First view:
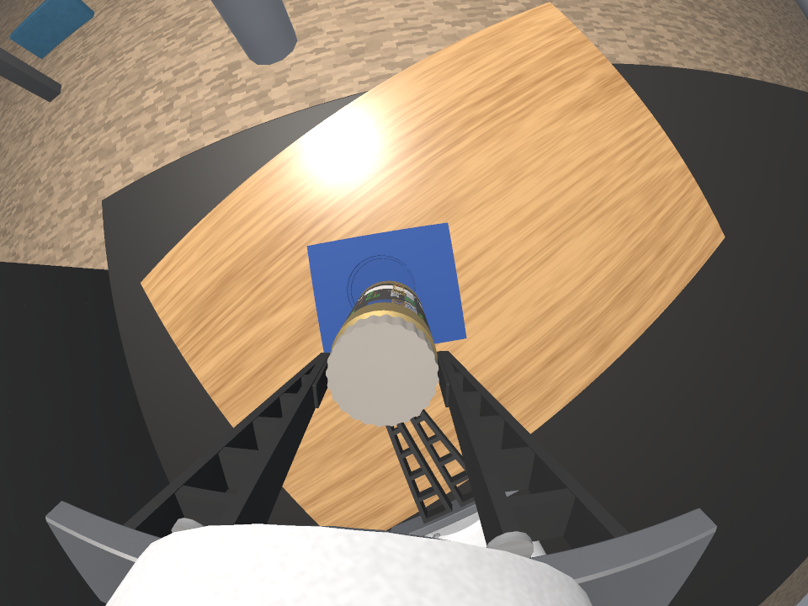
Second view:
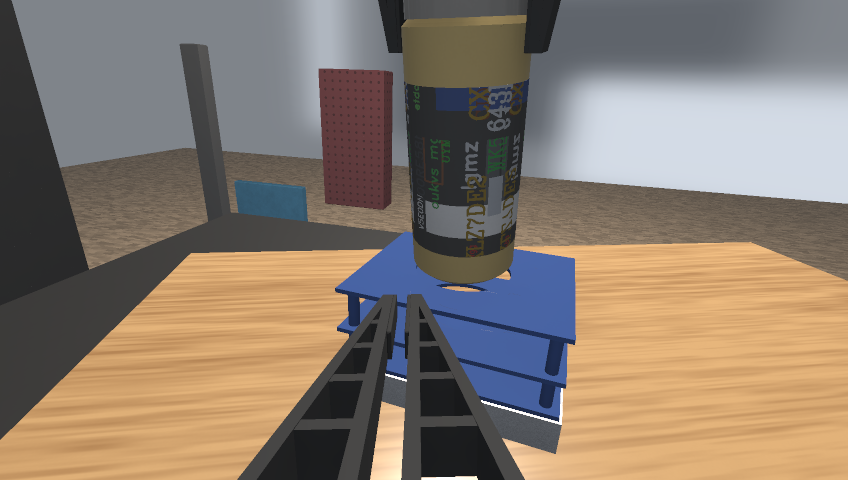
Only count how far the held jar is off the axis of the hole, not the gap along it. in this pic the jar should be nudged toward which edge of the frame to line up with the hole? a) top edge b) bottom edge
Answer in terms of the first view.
a

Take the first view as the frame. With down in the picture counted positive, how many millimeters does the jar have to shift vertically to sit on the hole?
-15.1 mm

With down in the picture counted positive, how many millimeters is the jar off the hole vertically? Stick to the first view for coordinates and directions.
15.1 mm

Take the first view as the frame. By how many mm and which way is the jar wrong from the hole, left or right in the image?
5.4 mm right

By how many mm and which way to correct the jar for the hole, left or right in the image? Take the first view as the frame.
5.4 mm left

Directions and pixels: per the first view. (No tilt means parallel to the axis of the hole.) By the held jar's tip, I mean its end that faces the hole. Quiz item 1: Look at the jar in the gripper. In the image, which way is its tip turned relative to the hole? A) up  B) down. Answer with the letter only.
A
